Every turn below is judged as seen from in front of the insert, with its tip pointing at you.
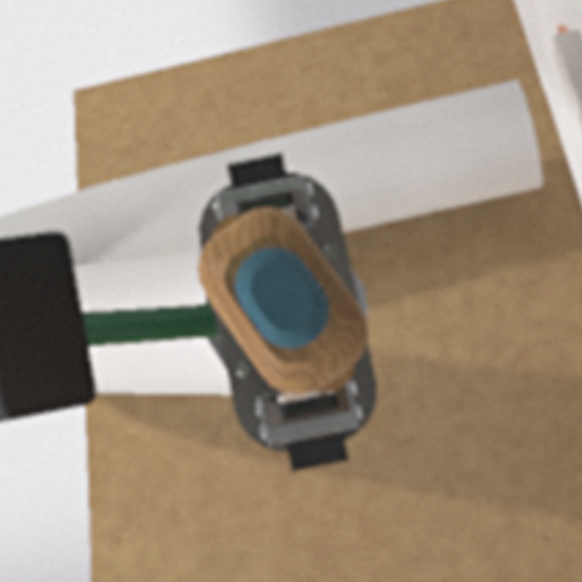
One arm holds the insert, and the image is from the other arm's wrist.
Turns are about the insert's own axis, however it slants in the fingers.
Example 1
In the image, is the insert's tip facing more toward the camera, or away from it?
toward
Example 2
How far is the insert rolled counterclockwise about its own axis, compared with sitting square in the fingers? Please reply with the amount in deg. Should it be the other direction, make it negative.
+24
